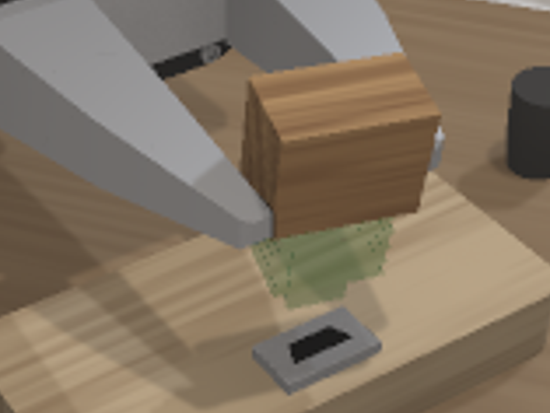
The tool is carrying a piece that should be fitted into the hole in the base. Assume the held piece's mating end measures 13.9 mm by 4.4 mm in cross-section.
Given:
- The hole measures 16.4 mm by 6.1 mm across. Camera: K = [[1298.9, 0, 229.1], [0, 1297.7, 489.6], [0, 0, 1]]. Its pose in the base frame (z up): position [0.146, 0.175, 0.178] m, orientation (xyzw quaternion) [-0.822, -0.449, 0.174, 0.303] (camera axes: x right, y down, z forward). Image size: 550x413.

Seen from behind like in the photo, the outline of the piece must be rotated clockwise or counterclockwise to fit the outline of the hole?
counterclockwise

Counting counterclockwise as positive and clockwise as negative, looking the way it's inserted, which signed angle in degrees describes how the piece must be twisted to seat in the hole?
14°

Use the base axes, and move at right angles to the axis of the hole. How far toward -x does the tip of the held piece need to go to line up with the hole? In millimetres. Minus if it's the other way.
-3.1

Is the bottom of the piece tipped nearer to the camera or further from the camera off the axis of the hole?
further

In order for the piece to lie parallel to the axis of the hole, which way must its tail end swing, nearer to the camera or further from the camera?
further

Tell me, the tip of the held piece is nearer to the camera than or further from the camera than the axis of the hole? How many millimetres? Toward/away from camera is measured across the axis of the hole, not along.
2.6 mm further

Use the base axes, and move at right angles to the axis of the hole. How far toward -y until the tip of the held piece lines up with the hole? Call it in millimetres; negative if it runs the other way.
0.2

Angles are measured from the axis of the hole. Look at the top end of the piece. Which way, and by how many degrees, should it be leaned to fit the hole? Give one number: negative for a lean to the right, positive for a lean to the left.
+5°

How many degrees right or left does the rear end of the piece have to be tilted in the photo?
5° left.

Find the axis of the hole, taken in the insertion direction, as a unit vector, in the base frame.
[0.00, 0.00, -1.00]

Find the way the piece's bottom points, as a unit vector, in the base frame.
[-0.13, -0.01, -0.99]

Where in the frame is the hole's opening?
(316, 342)

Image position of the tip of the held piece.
(311, 297)

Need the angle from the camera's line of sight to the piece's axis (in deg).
44

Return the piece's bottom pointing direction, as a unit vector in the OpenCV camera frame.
[-0.06, 0.57, 0.82]

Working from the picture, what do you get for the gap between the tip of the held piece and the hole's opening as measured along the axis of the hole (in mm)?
10.9

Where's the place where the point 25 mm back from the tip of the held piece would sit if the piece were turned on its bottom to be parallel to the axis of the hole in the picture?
(315, 203)

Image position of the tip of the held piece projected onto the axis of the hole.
(318, 305)

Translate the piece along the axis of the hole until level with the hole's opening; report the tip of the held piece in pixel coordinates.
(309, 334)
